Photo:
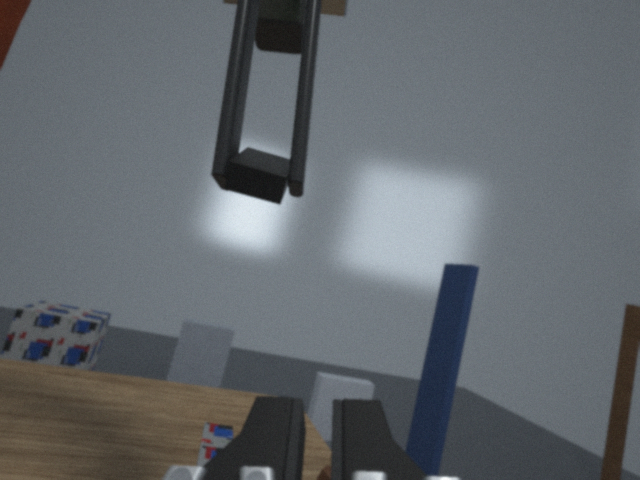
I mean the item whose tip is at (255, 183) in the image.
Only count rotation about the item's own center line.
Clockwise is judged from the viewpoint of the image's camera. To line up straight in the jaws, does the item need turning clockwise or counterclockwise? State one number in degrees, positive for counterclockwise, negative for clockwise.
10.7
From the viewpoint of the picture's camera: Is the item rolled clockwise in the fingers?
Yes
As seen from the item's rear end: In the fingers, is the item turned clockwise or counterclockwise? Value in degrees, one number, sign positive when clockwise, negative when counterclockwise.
-10.7
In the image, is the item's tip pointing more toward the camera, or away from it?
Toward
